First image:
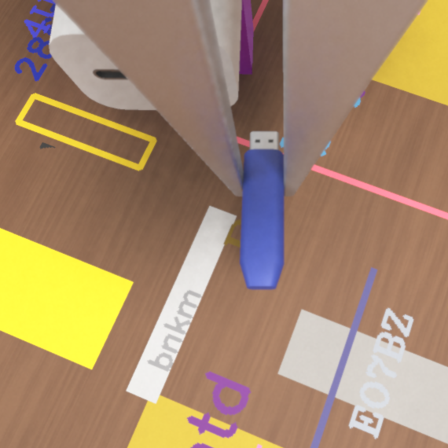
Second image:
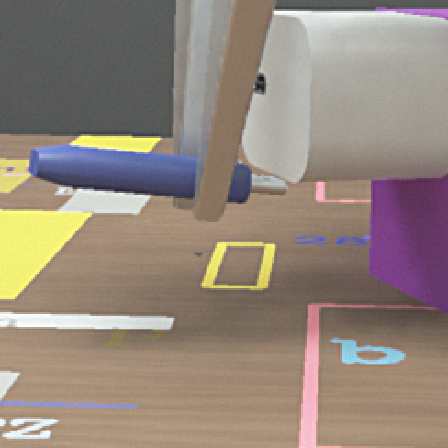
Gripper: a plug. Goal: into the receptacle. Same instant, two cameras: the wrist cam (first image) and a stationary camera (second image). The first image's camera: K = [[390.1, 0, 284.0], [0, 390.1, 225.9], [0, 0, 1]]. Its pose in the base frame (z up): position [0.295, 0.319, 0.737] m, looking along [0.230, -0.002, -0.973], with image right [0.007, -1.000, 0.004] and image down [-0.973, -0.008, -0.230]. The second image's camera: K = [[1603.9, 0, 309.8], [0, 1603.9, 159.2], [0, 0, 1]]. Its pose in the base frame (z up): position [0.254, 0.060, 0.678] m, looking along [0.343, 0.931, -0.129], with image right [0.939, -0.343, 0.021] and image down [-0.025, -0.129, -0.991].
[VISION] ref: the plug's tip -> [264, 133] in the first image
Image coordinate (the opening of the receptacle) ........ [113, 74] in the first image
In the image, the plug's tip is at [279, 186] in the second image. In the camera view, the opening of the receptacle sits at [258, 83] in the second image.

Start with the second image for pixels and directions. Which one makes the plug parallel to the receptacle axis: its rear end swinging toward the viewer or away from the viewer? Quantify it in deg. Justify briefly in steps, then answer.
Tip at [279, 186]
30 mm back along its center line: [114, 170]
If it were straight, that would be at [112, 191]
The difference has a component of 0.9 px toward the viewer
At about 1.35 px/mm, that's 0.9 / 1.35 = 0.7 mm
Its rear end leans asin(0.7 / 30) = 1° that way, so its tip points away from the viewer
Answer: Away, 1°
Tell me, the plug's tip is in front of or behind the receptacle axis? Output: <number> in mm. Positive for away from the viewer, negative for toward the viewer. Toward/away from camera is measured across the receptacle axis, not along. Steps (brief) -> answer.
The second image: tip at [279, 186], receptacle at [258, 83]
The first image: tip at [264, 133], receptacle at [113, 74]
Let g be the gap along the axis, d the offset away from the second image's camera, and s the offset downward in the second image
s ≈ 19.3 mm
In the second image it looks -3.5 mm out along the axis: 0.95 g + 0.31 d - 0.01 s = -3.5
In the first image it looks 39.7 mm across the axis (right is positive): -0.84 d + 0.55 s = 39.7
Solving: g = 7.8 mm, d = -34.6 mm
Answer: -34.6
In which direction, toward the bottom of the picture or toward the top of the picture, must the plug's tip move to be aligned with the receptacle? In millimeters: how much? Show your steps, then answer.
Tip at [279, 186], receptacle at [258, 83]
Gap along the axis ≈ 8.0 mm
Pushed straight in, it lands at [322, 184]
Its miss has a component of 102.5 px toward the bottom of the picture
Scale that way ≈ 5.32 px/mm
Offset = 102.5 / 5.32 = 19.3 mm
Answer: Up, 19.3 mm
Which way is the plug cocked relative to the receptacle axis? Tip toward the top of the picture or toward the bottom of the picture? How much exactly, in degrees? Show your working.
Tip at [279, 186]
30 mm back along its center line: [114, 170]
If it were straight, that would be at [112, 191]
The difference has a component of 21.1 px toward the top of the picture
At about 5.89 px/mm, that's 21.1 / 5.89 = 3.6 mm
Its rear end leans asin(3.6 / 30) = 7° that way, so its tip points toward the bottom of the picture
Answer: Down, 7°
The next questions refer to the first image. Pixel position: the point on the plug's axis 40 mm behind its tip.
[261, 272]
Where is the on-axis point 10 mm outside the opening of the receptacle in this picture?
[109, 110]
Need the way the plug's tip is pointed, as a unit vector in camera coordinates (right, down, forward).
[0.00, -0.94, 0.35]
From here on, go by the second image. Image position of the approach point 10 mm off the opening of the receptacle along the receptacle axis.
[210, 83]
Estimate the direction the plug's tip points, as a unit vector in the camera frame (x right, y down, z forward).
[0.93, 0.09, 0.36]
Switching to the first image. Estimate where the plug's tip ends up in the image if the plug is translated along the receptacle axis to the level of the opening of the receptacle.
[265, 107]
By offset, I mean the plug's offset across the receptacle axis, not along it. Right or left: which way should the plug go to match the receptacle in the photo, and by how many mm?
Left, 39.5 mm
